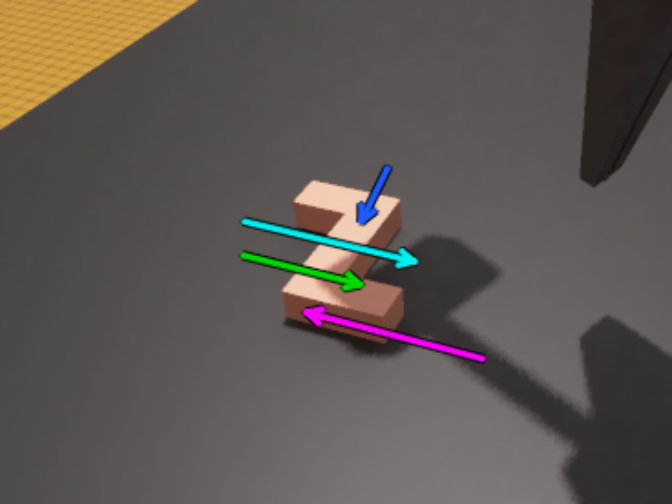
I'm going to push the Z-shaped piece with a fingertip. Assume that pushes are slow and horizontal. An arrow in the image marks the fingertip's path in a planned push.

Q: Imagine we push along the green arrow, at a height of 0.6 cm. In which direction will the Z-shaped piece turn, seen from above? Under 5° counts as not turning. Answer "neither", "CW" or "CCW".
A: CCW
